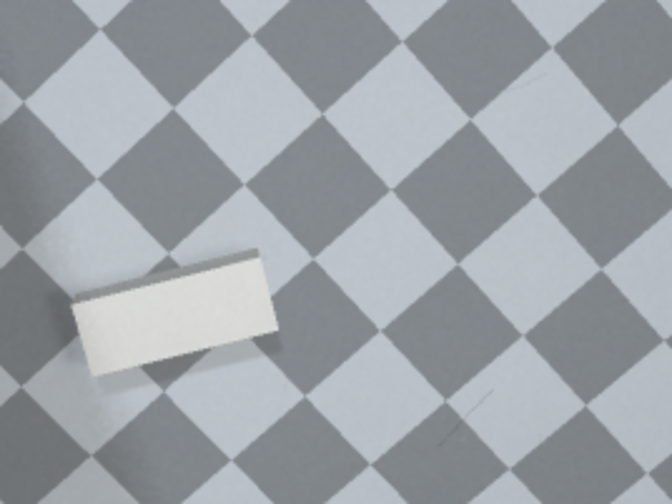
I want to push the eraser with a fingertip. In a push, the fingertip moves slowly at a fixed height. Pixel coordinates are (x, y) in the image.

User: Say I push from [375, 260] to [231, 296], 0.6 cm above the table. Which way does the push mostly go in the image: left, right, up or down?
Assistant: left

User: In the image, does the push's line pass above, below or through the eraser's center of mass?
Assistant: Through it

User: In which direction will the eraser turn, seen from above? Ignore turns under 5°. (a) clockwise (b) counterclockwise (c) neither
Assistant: c
